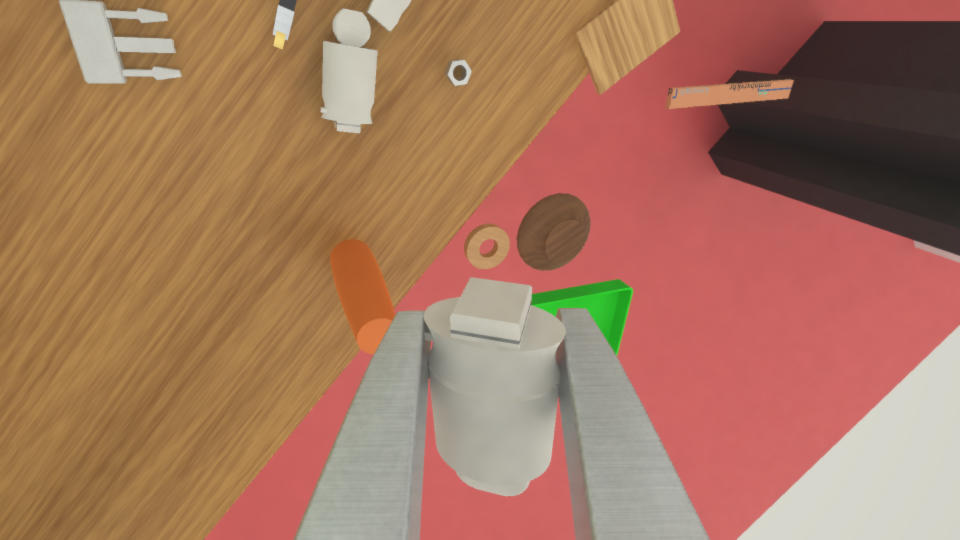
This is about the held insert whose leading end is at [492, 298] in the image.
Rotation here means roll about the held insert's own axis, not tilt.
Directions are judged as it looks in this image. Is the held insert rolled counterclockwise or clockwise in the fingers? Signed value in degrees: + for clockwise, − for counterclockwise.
16
